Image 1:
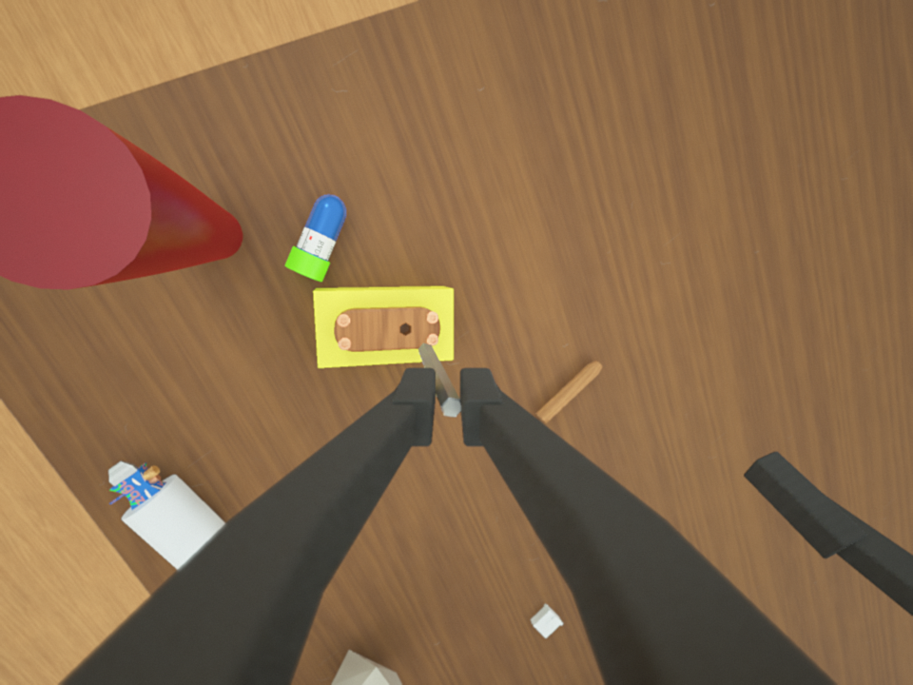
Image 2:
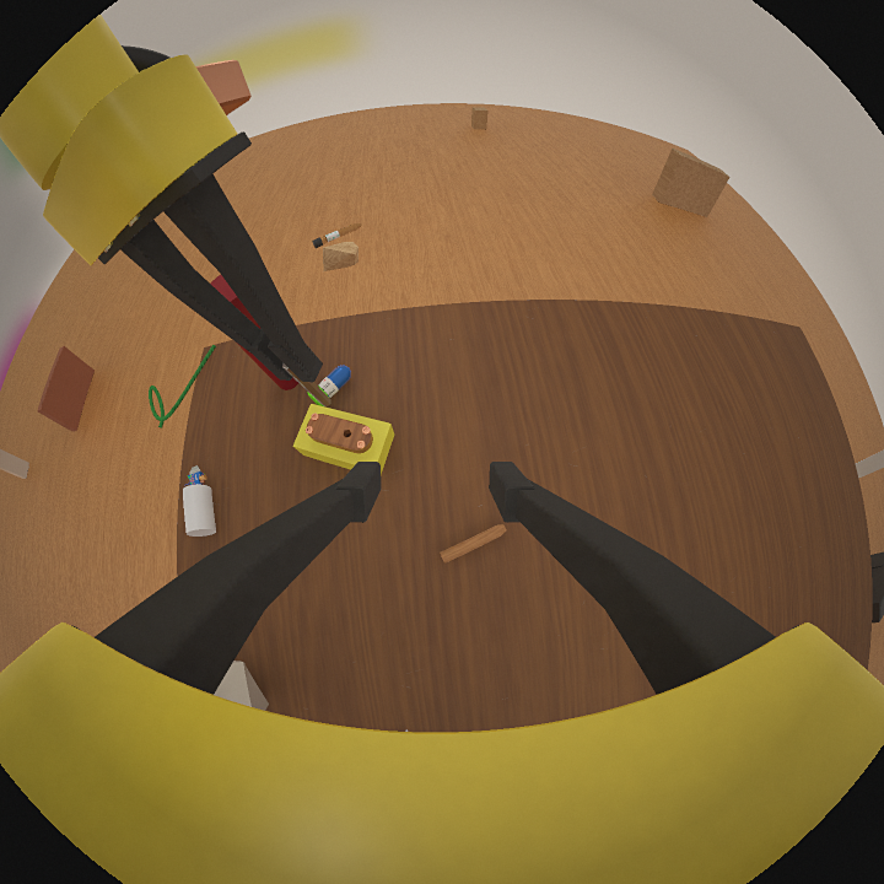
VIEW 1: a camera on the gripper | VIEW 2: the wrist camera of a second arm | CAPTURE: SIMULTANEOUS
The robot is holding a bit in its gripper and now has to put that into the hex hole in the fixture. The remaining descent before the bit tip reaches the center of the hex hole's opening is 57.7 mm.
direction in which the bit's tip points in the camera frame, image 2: [0.09, 0.27, 0.96]
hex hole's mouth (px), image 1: [405, 329]
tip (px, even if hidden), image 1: [425, 350]
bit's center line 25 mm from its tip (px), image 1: [434, 370]
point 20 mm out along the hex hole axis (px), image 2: [340, 424]
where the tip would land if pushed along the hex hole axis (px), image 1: [405, 329]
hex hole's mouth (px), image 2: [347, 433]
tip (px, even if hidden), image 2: [326, 402]
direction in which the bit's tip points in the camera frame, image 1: [-0.19, -0.28, 0.94]

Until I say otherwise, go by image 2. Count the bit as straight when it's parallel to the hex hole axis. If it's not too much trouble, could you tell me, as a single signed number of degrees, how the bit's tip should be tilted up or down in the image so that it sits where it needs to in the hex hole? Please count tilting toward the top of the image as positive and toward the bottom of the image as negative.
-5°

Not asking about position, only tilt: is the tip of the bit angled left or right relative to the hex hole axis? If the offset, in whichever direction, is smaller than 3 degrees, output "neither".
right
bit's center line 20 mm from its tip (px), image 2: [315, 391]
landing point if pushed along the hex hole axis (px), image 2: [347, 433]

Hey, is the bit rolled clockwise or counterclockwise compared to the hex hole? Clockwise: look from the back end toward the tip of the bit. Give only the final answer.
counterclockwise
